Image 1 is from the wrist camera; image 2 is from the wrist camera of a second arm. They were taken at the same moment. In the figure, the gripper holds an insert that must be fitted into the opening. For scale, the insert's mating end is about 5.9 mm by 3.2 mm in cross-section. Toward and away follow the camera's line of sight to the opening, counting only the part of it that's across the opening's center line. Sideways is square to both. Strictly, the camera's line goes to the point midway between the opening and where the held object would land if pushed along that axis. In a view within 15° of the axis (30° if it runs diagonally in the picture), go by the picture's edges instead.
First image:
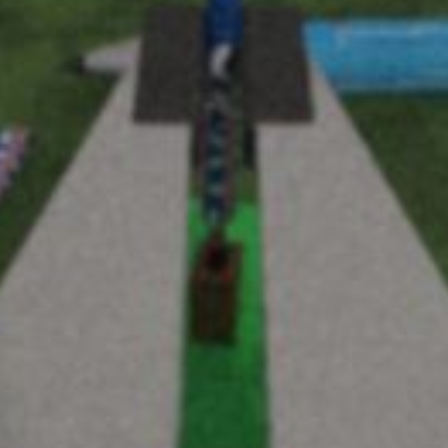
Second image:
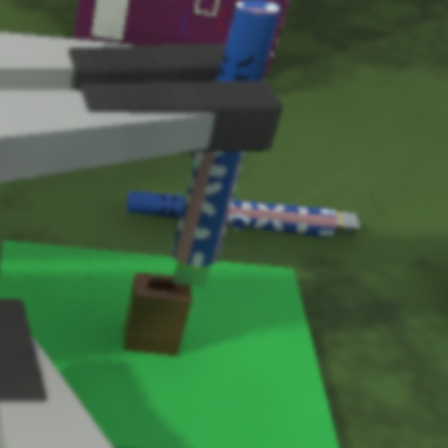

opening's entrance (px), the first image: [217, 258]
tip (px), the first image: [218, 234]
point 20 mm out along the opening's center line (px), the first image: [217, 156]
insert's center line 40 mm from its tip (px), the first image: [224, 18]
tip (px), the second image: [188, 280]
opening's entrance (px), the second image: [163, 284]
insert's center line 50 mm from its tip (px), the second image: [256, 13]
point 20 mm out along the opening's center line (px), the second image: [185, 191]
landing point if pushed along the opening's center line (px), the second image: [186, 285]
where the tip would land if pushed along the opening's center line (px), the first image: [218, 240]
